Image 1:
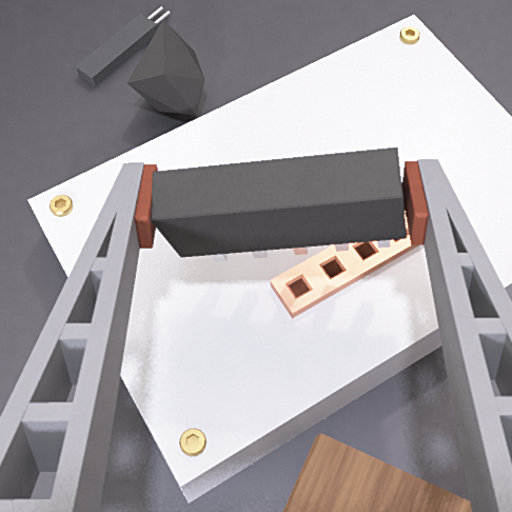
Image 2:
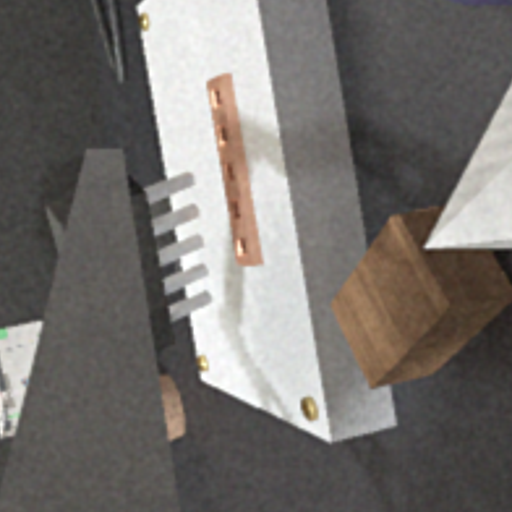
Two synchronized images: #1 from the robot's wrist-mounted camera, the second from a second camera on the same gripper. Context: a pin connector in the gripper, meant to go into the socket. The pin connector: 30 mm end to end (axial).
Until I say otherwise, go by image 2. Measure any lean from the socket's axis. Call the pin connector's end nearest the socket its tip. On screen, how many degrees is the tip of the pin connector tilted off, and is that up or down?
12°, up

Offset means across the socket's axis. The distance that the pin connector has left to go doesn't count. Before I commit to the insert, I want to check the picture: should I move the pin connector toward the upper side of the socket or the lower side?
Move it toward the upper side in the picture.

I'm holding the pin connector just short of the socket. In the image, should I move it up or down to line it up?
up

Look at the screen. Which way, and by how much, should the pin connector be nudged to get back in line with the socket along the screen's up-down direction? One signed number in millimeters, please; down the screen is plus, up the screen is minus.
-13.2 mm

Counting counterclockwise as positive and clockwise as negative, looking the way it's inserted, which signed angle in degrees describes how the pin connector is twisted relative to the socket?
-31°

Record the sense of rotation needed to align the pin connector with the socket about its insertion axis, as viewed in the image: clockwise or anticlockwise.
anticlockwise

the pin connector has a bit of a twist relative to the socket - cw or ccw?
cw

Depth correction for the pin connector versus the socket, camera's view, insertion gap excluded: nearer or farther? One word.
nearer

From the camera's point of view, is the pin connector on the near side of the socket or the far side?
The far side.

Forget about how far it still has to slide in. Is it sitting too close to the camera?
No
